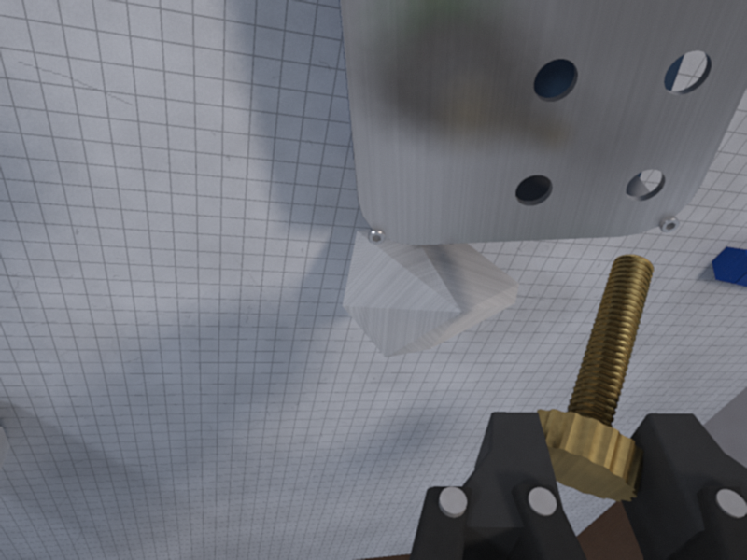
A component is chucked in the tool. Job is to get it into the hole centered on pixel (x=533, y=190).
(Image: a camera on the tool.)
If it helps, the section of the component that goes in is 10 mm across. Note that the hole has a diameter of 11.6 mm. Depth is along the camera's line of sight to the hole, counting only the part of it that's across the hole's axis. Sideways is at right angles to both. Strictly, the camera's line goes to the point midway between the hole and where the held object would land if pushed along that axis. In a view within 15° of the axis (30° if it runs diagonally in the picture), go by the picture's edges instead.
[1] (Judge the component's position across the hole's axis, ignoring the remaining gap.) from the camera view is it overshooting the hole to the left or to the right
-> to the right
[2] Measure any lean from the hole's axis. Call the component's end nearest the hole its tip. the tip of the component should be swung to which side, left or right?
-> left
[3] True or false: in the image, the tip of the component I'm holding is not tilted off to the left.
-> True
